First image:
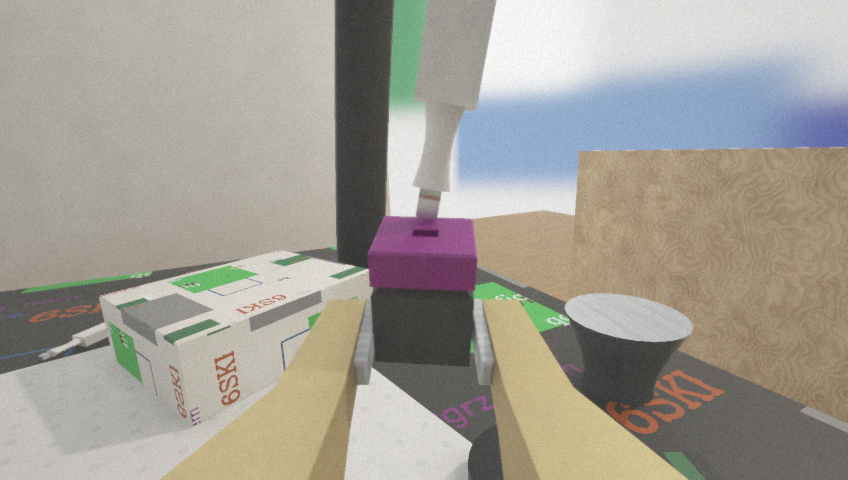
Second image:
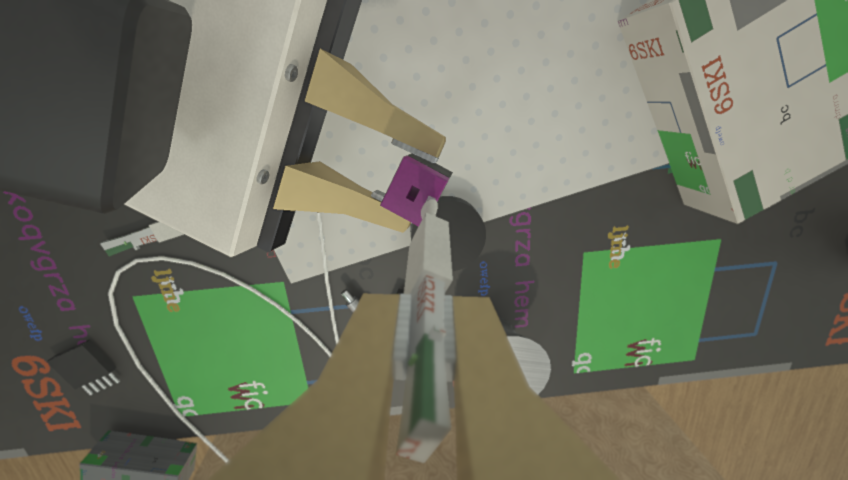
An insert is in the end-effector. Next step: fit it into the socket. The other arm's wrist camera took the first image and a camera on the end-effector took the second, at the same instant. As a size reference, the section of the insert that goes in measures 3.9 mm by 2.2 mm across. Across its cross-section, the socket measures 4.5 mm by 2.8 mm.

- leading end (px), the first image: (426, 217)
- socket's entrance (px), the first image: (425, 233)
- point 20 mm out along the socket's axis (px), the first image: (426, 108)
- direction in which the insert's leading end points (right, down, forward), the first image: [-0.16, 0.95, 0.25]
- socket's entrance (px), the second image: (412, 193)
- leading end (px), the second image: (429, 202)
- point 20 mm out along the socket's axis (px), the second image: (399, 207)
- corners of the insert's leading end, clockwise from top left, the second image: (428, 195), (435, 198), (430, 209), (423, 206)
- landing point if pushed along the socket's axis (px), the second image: (429, 202)
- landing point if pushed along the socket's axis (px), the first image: (426, 220)
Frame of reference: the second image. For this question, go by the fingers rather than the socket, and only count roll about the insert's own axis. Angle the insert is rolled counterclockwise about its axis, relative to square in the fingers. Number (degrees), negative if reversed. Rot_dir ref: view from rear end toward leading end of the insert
-23
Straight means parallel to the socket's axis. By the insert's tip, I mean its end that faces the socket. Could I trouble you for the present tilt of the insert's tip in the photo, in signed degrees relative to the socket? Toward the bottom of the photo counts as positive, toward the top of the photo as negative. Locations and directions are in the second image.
-13°
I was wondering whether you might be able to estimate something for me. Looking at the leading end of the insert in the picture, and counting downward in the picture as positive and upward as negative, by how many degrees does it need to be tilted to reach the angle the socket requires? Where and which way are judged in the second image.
+13°
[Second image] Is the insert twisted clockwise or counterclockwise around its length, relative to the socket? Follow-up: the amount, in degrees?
2 degrees counterclockwise
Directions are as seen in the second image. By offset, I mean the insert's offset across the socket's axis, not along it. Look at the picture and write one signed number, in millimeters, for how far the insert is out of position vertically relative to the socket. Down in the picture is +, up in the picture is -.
+2 mm
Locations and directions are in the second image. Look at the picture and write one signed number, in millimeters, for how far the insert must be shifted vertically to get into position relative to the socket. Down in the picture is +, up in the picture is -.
-2 mm
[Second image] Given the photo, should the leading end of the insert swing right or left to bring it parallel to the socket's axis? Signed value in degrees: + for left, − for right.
-7
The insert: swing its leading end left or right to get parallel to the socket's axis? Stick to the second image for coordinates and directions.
right
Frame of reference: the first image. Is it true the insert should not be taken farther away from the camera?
Yes
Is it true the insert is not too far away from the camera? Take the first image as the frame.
No
